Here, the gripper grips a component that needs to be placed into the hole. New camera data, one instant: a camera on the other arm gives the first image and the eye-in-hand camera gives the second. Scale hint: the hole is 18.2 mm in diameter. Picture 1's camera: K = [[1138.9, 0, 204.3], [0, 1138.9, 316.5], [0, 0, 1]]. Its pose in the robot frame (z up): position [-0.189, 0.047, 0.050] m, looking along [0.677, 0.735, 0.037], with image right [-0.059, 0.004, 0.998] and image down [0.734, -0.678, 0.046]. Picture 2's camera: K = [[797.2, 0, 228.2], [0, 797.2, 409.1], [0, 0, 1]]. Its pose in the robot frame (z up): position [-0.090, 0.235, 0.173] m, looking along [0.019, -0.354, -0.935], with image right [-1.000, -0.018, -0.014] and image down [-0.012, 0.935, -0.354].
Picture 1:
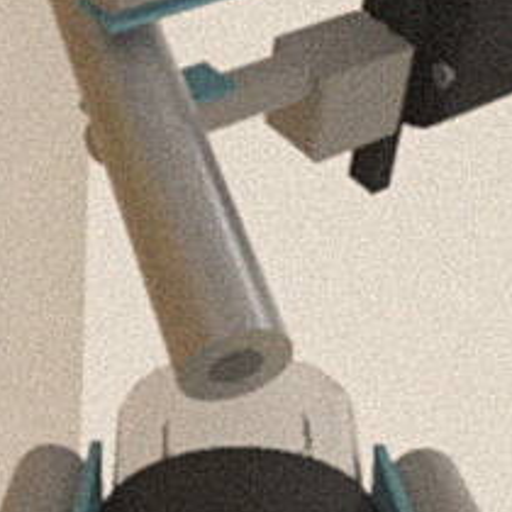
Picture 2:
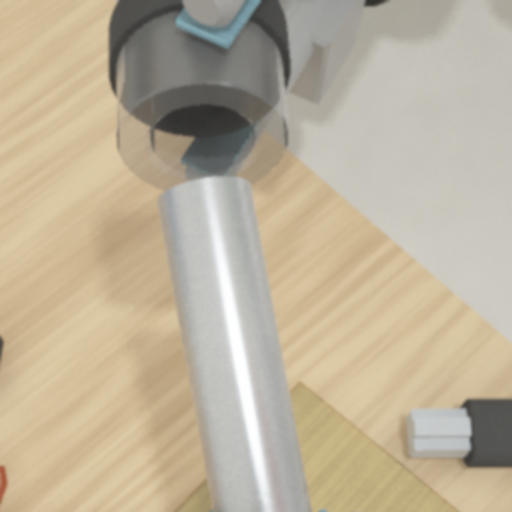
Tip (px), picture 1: (236, 366)
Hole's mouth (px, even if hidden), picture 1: (236, 427)
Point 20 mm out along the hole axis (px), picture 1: (234, 311)
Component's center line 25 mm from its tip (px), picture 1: (183, 225)
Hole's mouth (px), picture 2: (203, 145)
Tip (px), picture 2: (203, 194)
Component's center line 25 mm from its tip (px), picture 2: (230, 339)
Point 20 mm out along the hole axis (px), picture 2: (207, 244)
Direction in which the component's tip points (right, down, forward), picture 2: [-0.18, -0.98, 0.05]
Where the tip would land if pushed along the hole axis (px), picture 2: (201, 145)
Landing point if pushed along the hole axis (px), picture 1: (237, 428)

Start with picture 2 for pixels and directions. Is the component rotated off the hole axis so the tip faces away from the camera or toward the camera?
Toward

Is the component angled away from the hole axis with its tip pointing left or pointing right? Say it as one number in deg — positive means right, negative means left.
-8

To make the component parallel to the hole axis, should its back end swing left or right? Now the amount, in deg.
Left, 8°
